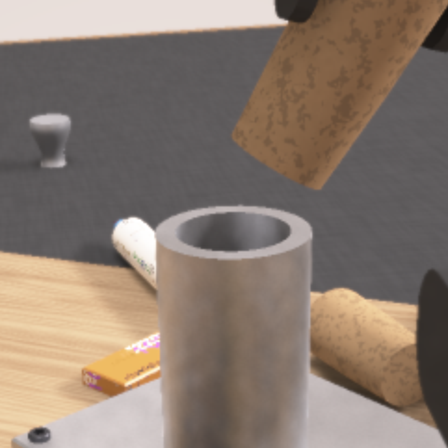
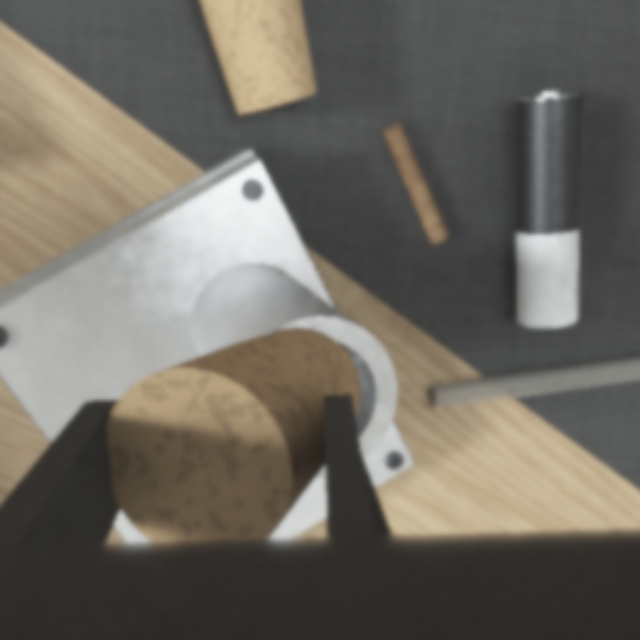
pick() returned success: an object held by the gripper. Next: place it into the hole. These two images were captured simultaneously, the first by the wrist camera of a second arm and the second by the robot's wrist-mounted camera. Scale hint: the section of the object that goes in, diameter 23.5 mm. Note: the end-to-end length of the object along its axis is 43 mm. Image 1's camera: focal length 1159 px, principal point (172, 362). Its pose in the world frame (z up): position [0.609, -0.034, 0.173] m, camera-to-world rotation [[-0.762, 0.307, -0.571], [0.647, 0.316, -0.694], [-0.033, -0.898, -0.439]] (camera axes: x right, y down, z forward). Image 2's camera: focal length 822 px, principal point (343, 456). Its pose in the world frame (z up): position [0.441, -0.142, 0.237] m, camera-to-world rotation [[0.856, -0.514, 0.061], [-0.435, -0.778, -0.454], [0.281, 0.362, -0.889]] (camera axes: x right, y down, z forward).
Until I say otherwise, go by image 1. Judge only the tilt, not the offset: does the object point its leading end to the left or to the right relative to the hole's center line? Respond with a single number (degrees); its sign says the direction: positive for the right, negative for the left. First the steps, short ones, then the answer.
Leading end at (276, 161)
30 mm back along its center line: (358, 25)
If it were straight, that would be at (277, 5)
The difference has a component of 82.1 px to the right
At about 5.33 px/mm, that's 82.1 / 5.33 = 15.4 mm
Its back end leans asin(15.4 / 30) = 31° that way, so its leading end points to the left
Answer: -31
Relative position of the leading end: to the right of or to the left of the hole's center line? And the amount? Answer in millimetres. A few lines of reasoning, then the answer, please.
Leading end at (276, 161), hole at (233, 230)
Gap along the axis ≈ 16.5 mm
Pushed straight in, it lands at (275, 240)
Its miss has a component of 42.8 px to the right
Scale that way ≈ 4.83 px/mm
Offset = 42.8 / 4.83 = 8.9 mm
Answer: 8.9 mm right
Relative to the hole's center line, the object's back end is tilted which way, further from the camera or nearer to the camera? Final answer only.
Further
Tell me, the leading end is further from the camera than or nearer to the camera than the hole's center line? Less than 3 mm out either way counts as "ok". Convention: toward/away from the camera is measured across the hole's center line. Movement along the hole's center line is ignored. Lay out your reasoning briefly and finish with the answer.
Image 1: leading end at (276, 161), hole at (233, 230)
Image 2: leading end at (302, 388), hole at (316, 401)
Let g be the gap along the axis, d the offset away from image 1's camera, and s the offset to the right in image 1
s ≈ 8.9 mm
In image 1 it looks 13.5 mm out along the axis: 0.94 g + 0.34 d - 0.01 s = 13.5
In image 2 it looks -0.6 mm across the axis (right is positive): -0.81 d - 0.59 s = -0.6
Solving: g = 16.5 mm, d = -5.7 mm
Answer: Nearer
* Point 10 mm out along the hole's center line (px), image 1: (232, 184)
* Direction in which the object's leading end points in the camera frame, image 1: [-0.49, 0.81, 0.33]
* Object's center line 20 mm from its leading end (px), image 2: (261, 418)
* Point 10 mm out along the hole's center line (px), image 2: (330, 417)
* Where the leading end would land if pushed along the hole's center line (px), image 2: (281, 363)
